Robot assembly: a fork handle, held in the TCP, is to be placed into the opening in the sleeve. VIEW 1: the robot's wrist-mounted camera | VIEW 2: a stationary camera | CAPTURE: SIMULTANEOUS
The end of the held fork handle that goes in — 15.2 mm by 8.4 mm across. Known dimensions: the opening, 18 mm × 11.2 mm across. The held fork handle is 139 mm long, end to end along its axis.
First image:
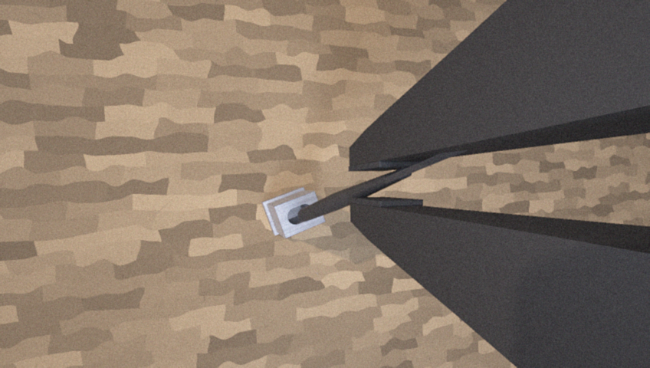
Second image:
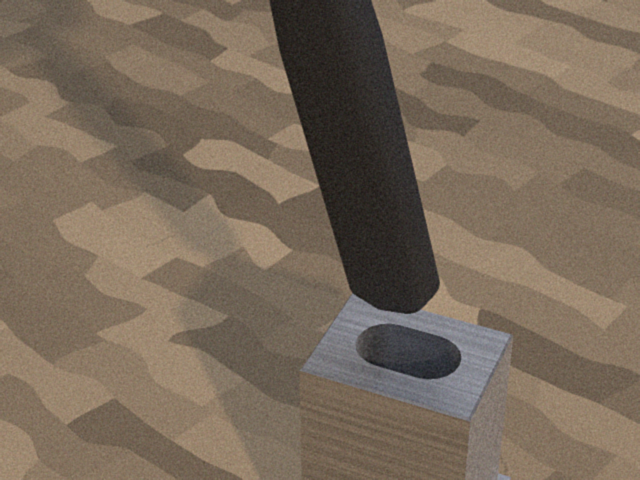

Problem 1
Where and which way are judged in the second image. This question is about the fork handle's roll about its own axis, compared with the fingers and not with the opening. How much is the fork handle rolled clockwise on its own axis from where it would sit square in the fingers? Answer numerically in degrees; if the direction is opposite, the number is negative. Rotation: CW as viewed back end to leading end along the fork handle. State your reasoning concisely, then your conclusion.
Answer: Across its leading end, its midline runs from (373, 297) to (424, 304)
Square in the fingers, that would run from (377, 291) to (420, 310)
So it's rolled about 18° counterclockwise
So: -18

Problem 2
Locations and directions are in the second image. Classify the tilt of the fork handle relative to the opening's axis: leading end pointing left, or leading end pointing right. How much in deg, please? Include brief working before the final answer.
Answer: Leading end at (398, 301)
50 mm back along its center line: (330, 44)
If it were straight, that would be at (410, 21)
The difference has a component of 77.3 px left
At about 7.25 px/mm, that's 77.3 / 7.25 = 10.7 mm
Its back end leans asin(10.7 / 50) = 12° that way, so its leading end points right
So: 12° right

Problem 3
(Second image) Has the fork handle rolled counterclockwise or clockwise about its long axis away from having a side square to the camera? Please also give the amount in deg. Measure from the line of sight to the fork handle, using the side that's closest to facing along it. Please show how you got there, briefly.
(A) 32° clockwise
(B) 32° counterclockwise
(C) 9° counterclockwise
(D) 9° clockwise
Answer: Across its leading end, its midline runs from (373, 297) to (424, 304)
Square to the camera, that would run from (371, 308) to (425, 293)
So it's rolled about 32° clockwise
So: A

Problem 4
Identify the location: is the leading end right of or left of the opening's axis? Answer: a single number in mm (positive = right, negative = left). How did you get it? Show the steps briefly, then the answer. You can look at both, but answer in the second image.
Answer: Leading end at (398, 301), opening at (408, 350)
Gap along the axis ≈ 10.2 mm
Pushed straight in, it lands at (396, 348)
Its miss has a component of 11.3 px left
Scale that way ≈ 6.03 px/mm
Offset = 11.3 / 6.03 = 1.9 mm
So: -1.9

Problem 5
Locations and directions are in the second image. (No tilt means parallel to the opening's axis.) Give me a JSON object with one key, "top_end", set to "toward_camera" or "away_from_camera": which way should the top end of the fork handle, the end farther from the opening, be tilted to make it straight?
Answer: {"top_end": "away_from_camera"}

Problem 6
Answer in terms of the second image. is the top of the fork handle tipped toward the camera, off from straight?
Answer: yes
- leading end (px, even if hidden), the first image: (306, 213)
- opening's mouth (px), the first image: (300, 214)
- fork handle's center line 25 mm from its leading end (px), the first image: (322, 207)
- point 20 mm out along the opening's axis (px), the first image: (308, 216)
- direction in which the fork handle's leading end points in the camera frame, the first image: [-0.39, 0.23, 0.89]
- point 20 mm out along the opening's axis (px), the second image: (412, 254)
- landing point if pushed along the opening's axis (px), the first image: (302, 212)

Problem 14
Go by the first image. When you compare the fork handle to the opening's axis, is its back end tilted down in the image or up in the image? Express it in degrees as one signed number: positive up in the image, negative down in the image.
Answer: 12

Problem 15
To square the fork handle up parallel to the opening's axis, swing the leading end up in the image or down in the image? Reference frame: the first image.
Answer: up
